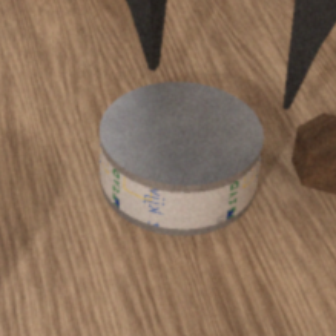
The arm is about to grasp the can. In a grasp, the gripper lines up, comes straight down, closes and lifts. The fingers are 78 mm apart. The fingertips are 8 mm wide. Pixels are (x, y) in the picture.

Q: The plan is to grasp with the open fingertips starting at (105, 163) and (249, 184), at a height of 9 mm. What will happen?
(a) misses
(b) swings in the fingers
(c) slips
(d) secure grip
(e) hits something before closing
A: e
